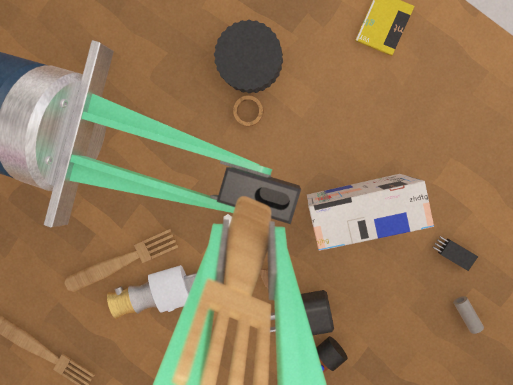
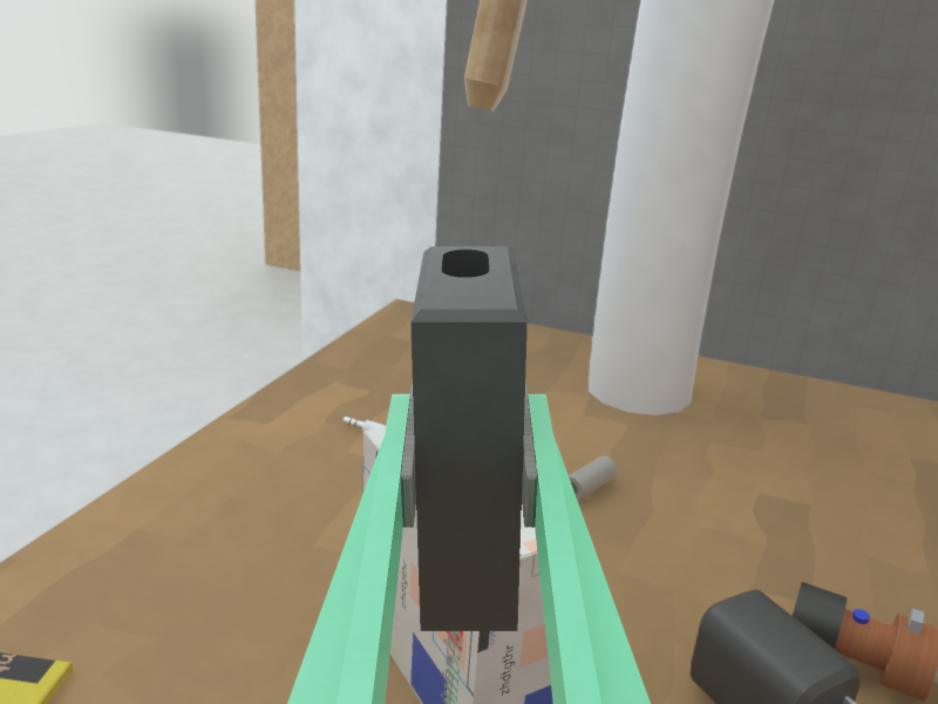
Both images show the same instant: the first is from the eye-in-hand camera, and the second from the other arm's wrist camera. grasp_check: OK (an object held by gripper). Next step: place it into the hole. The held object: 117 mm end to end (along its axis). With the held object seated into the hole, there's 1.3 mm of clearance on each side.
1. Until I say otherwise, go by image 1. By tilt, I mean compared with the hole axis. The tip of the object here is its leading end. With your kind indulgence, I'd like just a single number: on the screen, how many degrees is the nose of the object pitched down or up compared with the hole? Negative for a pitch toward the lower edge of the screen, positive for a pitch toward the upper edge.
+13.5°

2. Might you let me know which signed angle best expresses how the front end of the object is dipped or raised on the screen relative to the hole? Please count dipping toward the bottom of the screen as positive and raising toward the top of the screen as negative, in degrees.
-13.5°

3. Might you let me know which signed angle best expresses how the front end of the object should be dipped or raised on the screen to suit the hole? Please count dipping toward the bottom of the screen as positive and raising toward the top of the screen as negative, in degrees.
+13.5°

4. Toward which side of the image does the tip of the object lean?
Left

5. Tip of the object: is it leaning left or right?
Left.

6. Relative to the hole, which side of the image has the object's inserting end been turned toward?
Left

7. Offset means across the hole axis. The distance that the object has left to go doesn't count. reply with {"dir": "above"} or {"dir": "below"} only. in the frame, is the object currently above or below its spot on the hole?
{"dir": "below"}

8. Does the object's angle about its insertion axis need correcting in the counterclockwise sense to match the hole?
Yes.

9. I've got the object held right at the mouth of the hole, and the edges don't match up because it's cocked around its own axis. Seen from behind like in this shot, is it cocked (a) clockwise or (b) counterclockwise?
a

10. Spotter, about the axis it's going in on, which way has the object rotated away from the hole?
Clockwise

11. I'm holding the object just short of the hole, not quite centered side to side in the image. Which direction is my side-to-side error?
Leftward.

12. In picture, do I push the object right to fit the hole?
Yes

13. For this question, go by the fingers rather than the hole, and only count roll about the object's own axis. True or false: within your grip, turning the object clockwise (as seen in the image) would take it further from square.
True

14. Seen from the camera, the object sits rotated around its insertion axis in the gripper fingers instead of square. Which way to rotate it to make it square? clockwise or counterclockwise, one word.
counterclockwise
